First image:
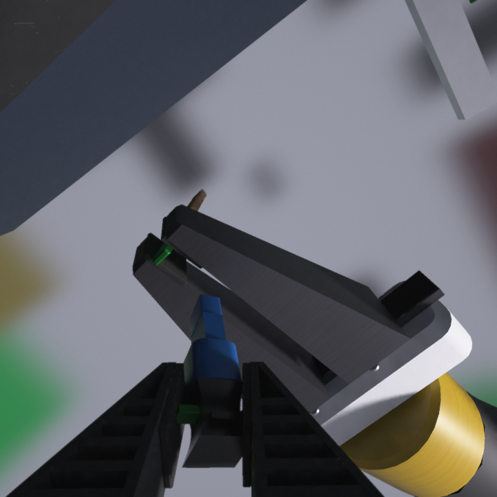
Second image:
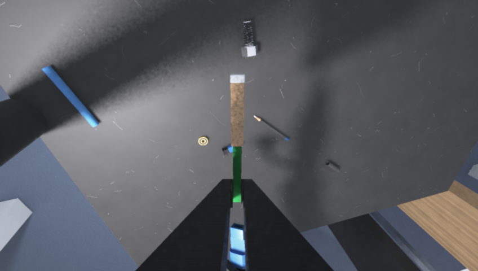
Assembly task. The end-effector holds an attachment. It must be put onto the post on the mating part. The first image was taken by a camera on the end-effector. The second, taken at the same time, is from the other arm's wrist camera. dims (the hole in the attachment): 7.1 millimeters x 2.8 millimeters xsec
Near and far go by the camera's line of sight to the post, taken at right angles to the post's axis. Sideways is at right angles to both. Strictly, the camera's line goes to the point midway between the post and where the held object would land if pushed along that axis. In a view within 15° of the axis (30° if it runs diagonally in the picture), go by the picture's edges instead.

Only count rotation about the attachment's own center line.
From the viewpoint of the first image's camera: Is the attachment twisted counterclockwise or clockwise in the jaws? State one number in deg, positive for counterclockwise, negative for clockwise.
-21.5
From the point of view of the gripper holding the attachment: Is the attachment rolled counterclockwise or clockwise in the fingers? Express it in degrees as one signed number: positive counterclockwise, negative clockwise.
-21.5
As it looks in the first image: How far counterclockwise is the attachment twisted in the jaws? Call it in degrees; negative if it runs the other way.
-21.5
